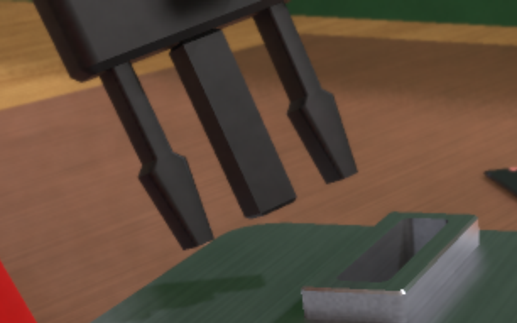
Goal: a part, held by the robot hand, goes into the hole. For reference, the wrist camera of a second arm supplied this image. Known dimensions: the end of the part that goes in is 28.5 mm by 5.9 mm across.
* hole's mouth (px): (395, 247)
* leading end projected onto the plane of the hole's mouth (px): (277, 253)
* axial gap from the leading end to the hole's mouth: 6 mm
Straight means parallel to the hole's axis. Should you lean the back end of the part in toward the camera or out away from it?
toward
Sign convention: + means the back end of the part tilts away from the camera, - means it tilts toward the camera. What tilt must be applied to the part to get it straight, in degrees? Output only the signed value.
-10
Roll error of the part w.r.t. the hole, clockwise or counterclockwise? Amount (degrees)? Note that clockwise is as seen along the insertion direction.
clockwise, 41°
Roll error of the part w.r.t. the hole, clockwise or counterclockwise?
clockwise
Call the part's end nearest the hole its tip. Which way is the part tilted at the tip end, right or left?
Right
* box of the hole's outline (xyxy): [332, 217, 451, 282]
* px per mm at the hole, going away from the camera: 2.1
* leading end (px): (272, 210)
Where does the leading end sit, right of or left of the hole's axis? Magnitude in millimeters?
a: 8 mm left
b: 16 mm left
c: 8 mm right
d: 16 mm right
b
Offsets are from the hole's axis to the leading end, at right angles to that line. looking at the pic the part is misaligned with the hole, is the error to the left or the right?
to the left
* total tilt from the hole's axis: 21°
